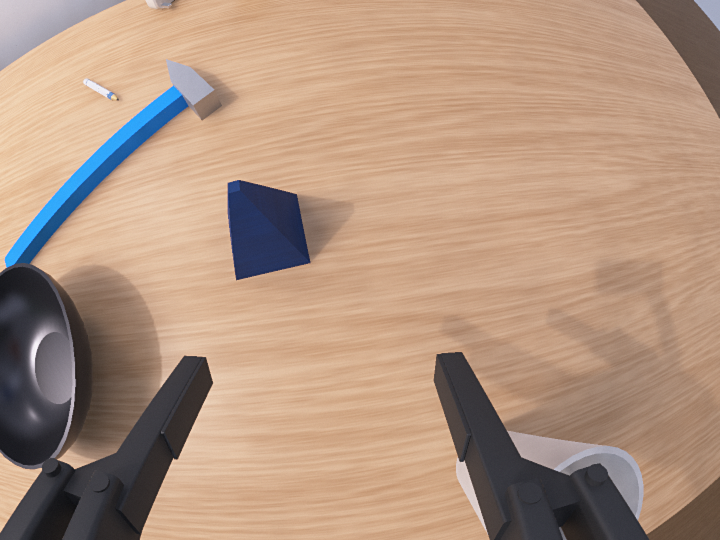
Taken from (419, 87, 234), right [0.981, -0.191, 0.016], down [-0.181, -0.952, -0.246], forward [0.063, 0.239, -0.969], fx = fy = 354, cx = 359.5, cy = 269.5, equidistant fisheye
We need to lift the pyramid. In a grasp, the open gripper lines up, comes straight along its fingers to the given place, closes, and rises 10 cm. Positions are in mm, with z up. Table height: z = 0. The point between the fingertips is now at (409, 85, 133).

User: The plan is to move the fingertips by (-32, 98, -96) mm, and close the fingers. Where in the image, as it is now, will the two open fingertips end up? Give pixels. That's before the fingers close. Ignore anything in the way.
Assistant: (209, 216) and (310, 211)

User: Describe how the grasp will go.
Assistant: It's held firmly, and lifts cleanly.
